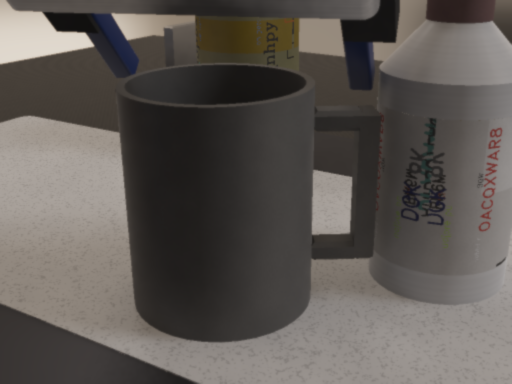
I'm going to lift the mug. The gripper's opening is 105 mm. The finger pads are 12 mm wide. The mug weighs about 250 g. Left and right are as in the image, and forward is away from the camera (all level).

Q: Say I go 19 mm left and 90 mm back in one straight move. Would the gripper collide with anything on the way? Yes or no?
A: No
